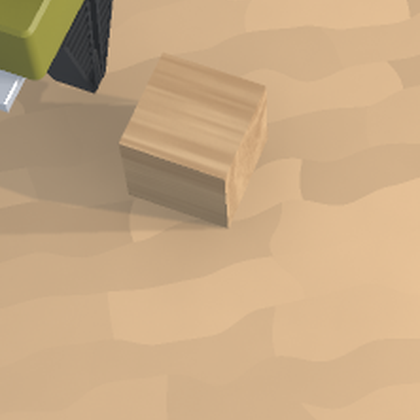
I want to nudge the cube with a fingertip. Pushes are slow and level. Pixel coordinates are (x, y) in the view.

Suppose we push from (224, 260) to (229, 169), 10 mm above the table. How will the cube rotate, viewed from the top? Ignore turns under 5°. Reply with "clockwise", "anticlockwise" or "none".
anticlockwise
